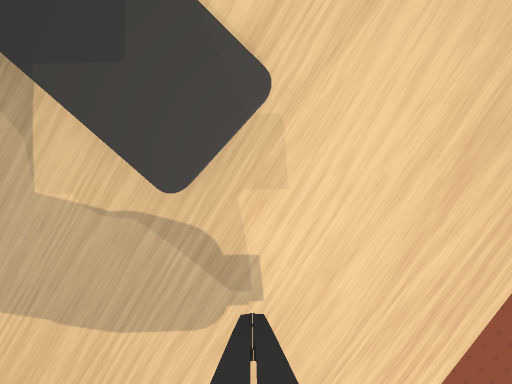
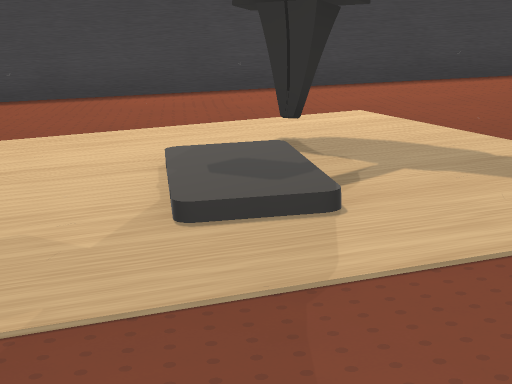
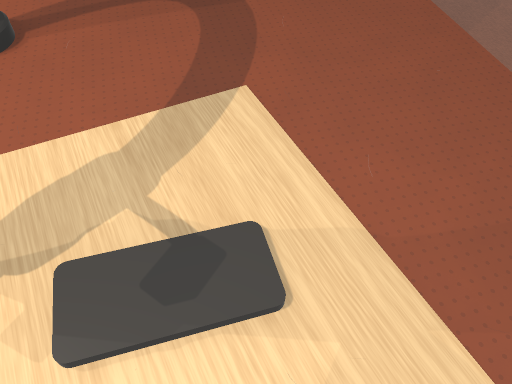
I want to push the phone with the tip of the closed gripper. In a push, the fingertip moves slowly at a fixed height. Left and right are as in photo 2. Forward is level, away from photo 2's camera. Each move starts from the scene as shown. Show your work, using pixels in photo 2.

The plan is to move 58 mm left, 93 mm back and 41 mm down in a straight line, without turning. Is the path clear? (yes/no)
Path of the gripper's tip: (290, 118) to (199, 213)
Height above the table: 13 mm to -28 mm
After 36 mm, a finger hits the table at (269, 144).
Answer: no

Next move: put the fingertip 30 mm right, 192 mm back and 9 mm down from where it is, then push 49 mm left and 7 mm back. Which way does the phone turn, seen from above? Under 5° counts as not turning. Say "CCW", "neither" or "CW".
Center of mass: (239, 173)
Path: (379, 188) to (268, 196)
Looking along the push, its line passes 56 mm left of the center of mass.
Pushing on the left turns it clockwise.
Answer: CW

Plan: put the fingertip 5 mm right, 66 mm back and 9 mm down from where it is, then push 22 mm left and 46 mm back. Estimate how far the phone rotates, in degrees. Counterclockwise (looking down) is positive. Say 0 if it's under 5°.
Center of mass: (239, 173)
Path: (303, 146) to (267, 161)
The line of the push goes through the center of mass.
The fingertip meets that side 56° from head-on, so it slides along it, and the force ends up right of the center of mass.
That turns it counterclockwise.
Answer: 14

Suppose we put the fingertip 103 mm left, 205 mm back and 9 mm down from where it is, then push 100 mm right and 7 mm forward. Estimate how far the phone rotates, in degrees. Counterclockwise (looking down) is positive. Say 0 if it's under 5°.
Center of mass: (239, 173)
Path: (66, 209) to (303, 195)
Looking along the push, its line passes 56 mm right of the center of mass.
Pushing on the right turns it counterclockwise.
Answer: 35

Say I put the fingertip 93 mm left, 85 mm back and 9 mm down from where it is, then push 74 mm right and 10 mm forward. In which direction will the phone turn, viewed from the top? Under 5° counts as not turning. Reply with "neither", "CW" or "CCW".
Center of mass: (239, 173)
Path: (136, 158) to (264, 150)
Looking along the push, its line passes 67 mm left of the center of mass.
Pushing on the left turns it clockwise.
Answer: CW

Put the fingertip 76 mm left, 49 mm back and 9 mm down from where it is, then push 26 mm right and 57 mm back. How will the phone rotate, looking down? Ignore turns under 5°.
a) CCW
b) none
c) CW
Center of mass: (239, 173)
Path: (172, 146) to (207, 161)
Looking along the push, its line passes 1 mm right of the center of mass.
That leaves almost no lever to turn it.
Answer: b

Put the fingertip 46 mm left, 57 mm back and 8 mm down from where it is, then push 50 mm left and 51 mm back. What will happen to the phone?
Center of mass: (239, 173)
Path: (219, 146) to (122, 165)
Looking along the push, its line passes 71 mm right of the center of mass.
Pushing on the right turns it counterclockwise.
Answer: It slides, and turns counterclockwise by about 25° (seen from above).

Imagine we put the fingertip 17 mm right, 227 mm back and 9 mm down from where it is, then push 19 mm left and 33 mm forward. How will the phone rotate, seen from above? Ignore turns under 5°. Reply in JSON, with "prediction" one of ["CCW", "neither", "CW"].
Center of mass: (239, 173)
Path: (359, 209) to (306, 193)
Looking along the push, its line passes 1 mm right of the center of mass.
That leaves almost no lever to turn it.
Answer: {"prediction": "neither"}
